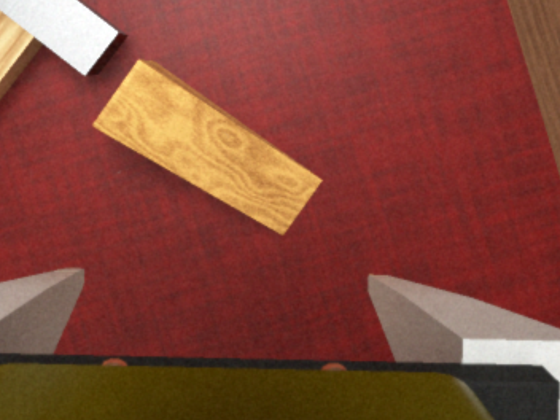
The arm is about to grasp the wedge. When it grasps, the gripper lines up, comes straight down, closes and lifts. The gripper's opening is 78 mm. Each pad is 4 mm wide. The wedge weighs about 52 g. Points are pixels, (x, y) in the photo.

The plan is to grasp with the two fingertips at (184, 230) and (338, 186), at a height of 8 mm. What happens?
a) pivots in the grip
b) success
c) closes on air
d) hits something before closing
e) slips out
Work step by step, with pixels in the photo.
Way in: clear.
The fingers overlap it by 6 mm from their tips.
They meet a corner or a slope.
That's too steep for friction to hold.
Answer: e
